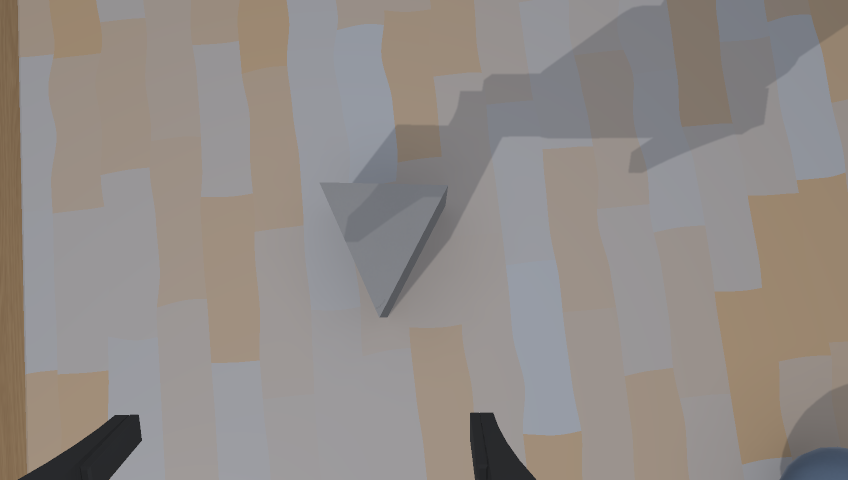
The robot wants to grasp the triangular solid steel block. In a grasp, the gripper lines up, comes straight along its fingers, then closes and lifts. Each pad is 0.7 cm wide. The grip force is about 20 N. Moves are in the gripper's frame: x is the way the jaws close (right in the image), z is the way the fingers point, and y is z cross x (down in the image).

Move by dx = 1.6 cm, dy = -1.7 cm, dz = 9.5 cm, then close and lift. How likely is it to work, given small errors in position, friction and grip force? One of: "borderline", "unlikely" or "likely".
borderline

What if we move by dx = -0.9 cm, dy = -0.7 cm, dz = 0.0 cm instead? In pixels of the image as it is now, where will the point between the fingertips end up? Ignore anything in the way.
(263, 399)
